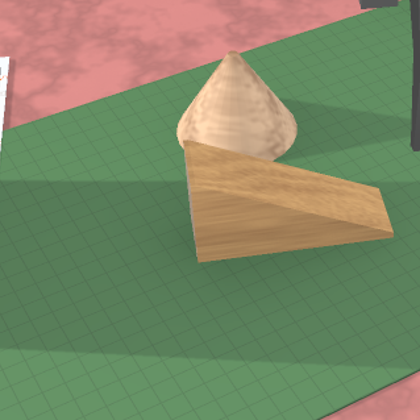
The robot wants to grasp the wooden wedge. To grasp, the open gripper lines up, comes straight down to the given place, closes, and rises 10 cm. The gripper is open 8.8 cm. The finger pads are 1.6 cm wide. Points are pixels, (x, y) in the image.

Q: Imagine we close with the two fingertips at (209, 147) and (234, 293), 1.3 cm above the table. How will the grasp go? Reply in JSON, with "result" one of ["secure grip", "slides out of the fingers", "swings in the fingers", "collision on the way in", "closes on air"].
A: {"result": "secure grip"}
